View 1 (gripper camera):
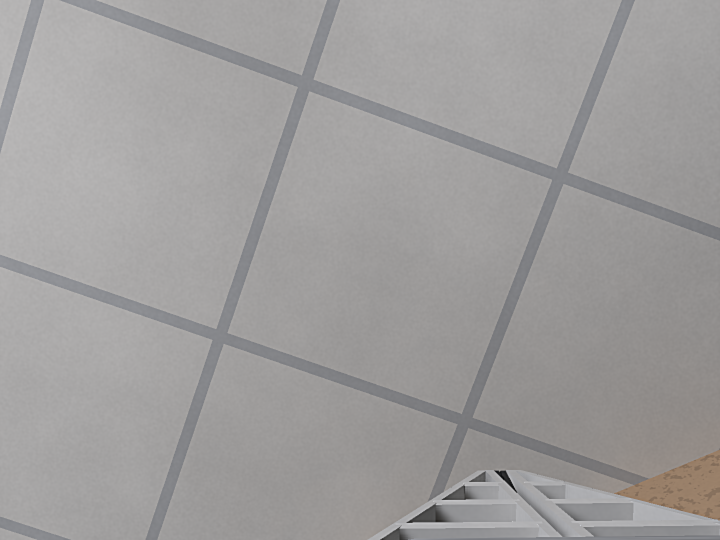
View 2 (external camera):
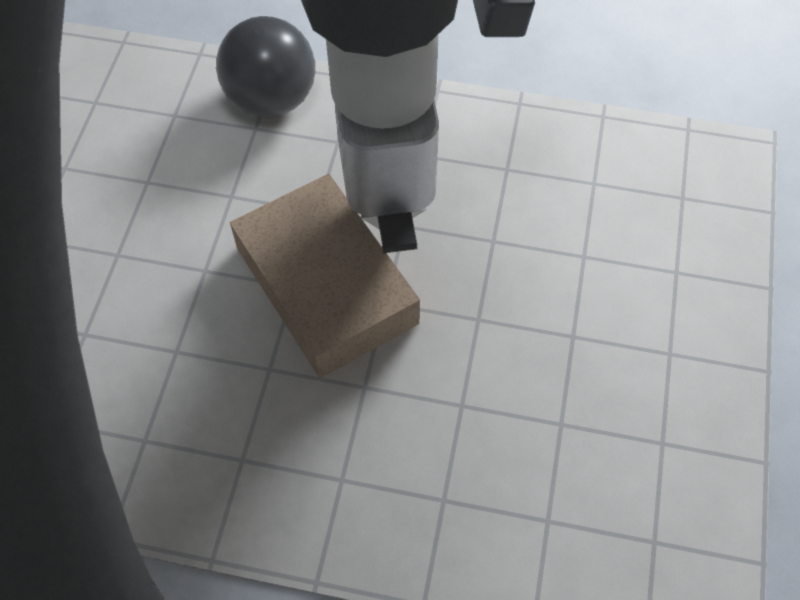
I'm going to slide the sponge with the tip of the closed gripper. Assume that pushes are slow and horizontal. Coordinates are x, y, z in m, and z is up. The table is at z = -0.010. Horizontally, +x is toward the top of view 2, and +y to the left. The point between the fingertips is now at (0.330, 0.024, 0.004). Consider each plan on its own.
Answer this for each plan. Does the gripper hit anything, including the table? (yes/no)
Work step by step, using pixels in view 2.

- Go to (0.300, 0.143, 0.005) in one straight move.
Path of the gripper's tip: (387, 222) to (187, 263)
Height above the table: 0.014 m to 0.015 m
After 0.004 m, a finger hits the sponge at (367, 227).
Answer: yes

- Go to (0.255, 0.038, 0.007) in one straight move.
Path of the gripper's tip: (387, 222) to (362, 328)
Height above the table: 0.014 m to 0.017 m
After 0.006 m, a finger hits the sponge at (372, 234).
Answer: yes

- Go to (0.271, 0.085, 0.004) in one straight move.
Path of the gripper's tip: (387, 222) to (281, 306)
Height above the table: 0.014 m to 0.014 m
After 0.004 m, a finger hits the sponge at (369, 230).
Answer: yes
